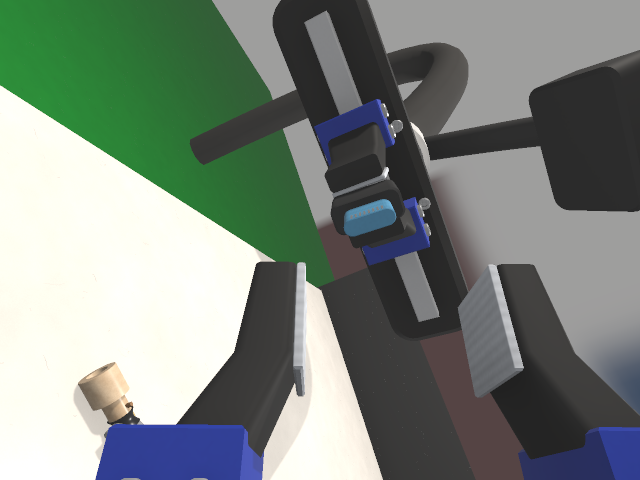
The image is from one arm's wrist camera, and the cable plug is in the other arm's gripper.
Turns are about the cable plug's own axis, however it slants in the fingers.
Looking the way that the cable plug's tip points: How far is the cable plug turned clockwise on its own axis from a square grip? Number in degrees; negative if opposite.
-3
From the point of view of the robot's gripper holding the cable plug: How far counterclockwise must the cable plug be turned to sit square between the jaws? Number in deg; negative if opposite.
-3
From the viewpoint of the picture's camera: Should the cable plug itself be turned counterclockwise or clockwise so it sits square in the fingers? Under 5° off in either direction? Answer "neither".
neither
